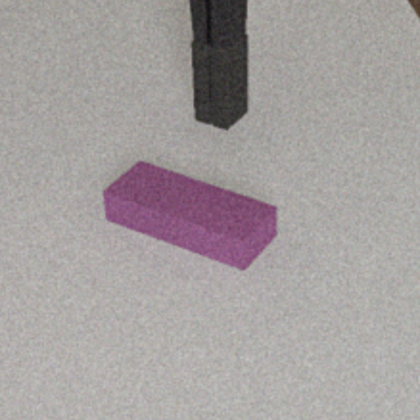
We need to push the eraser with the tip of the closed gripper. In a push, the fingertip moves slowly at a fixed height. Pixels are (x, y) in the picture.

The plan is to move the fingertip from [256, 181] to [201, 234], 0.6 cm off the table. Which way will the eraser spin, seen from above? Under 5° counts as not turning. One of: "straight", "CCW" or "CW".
CW
